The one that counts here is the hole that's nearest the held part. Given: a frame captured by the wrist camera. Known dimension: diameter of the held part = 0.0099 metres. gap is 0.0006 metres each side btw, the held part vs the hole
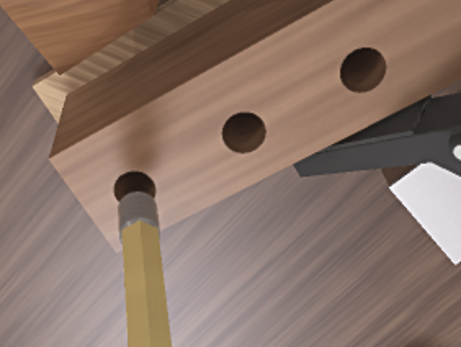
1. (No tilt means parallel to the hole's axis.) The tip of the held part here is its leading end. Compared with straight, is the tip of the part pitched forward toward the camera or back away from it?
The tip is pitched forward toward the camera.

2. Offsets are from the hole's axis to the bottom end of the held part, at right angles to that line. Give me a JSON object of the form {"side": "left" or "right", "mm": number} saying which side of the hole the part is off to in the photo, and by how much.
{"side": "right", "mm": 1.0}

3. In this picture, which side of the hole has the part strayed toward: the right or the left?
It has strayed toward the right.

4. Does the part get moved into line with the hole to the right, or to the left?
left

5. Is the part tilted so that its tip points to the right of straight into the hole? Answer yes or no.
no
